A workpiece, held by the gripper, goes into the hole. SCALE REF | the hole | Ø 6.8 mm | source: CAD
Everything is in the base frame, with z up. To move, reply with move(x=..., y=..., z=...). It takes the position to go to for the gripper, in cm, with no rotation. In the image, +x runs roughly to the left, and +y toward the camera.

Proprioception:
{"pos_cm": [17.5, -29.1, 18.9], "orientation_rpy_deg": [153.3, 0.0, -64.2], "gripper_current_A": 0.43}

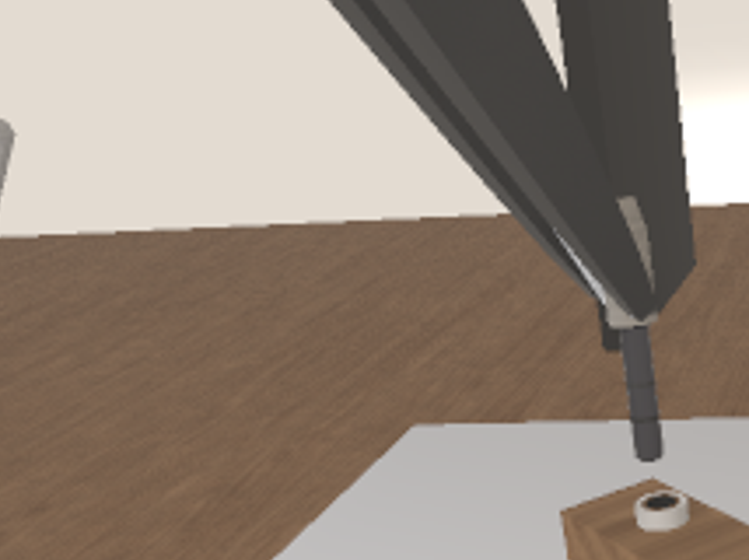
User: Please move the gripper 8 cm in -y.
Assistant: move(x=17.5, y=-37.1, z=18.9)
